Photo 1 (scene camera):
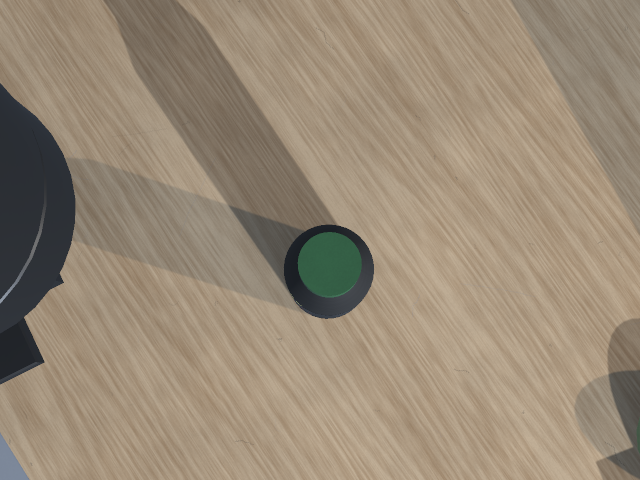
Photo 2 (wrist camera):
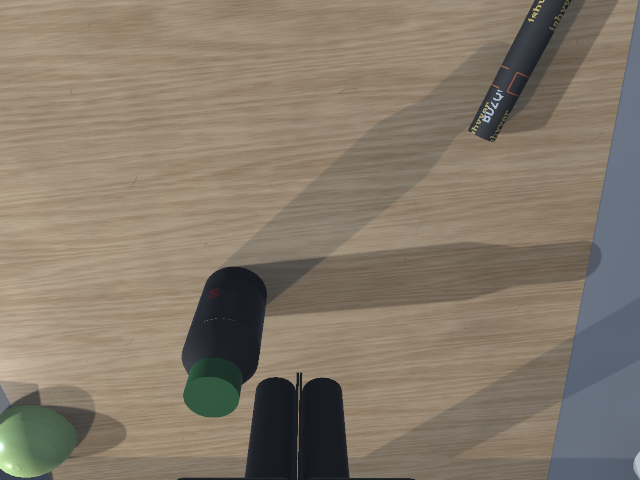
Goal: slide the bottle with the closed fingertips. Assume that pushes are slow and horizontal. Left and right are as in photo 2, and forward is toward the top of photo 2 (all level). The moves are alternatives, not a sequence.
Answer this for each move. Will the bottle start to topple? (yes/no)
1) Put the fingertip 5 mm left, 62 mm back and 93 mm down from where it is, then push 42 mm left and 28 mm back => yes
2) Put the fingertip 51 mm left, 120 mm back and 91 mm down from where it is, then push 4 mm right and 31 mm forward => yes
